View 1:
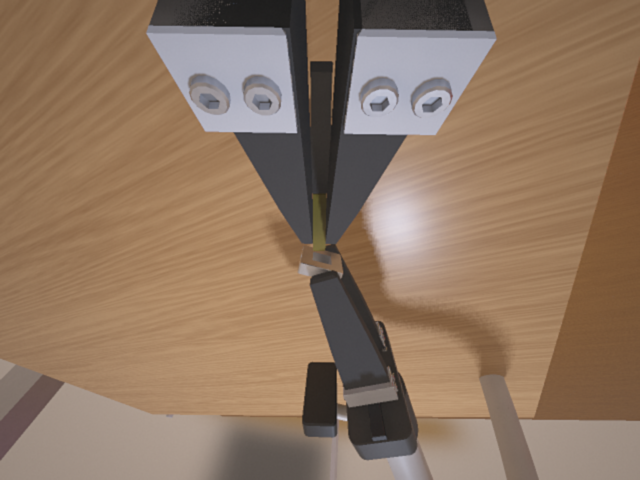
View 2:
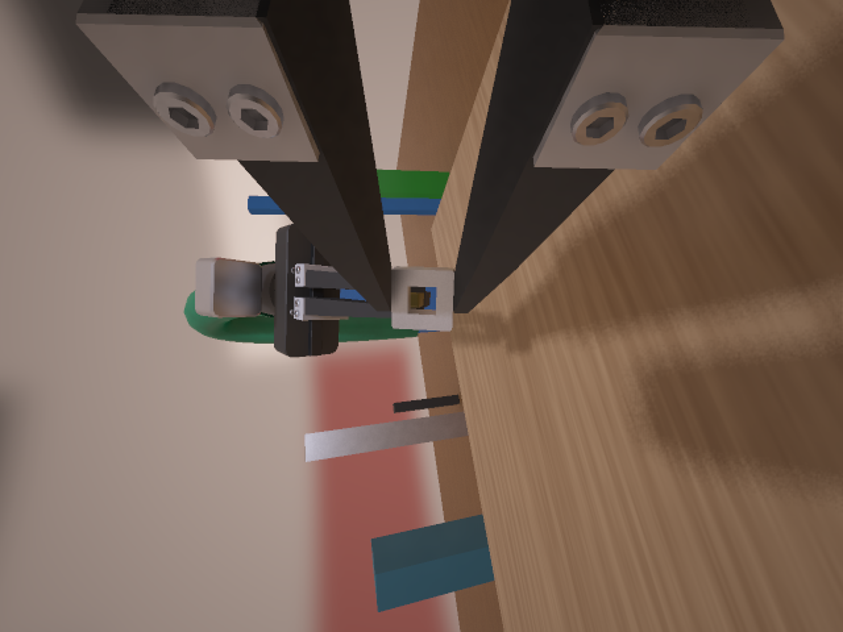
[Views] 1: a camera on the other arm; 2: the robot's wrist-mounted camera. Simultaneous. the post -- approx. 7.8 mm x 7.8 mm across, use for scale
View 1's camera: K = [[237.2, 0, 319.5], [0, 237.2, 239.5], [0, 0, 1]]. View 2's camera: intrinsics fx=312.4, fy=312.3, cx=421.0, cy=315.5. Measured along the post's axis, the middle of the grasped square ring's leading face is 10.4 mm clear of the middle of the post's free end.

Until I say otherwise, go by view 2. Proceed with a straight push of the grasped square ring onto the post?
Not yet. Tilt the grasped square ring's rear end 3° to the right and 15° toward the top of the picture, pivoting on its leading end. Shift the grasped square ring 7 mm to the left and 2 mm toward the bottom of the picture. Then guide it straight on.
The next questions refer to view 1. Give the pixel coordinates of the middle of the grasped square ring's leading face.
[322, 258]
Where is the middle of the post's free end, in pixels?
[319, 249]
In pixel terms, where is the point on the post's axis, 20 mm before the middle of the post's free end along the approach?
[318, 275]
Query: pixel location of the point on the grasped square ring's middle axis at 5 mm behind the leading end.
[320, 264]
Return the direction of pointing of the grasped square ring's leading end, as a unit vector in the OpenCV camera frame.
[0.27, -0.89, -0.37]
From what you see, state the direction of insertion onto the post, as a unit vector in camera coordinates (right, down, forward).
[0.01, -0.91, -0.41]
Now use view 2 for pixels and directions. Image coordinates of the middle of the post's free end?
[411, 299]
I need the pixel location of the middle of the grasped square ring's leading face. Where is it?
[423, 296]
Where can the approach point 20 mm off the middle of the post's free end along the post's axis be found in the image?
[407, 300]
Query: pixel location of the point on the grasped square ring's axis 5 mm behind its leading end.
[422, 299]
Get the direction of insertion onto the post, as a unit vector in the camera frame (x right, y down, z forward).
[0.07, -0.07, 1.00]
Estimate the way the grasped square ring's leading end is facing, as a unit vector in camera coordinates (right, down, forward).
[0.11, -0.32, 0.94]
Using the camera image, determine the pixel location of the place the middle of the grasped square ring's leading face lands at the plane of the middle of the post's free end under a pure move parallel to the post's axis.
[425, 296]
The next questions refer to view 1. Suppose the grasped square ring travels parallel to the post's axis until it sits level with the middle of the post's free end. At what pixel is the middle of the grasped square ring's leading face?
[322, 244]
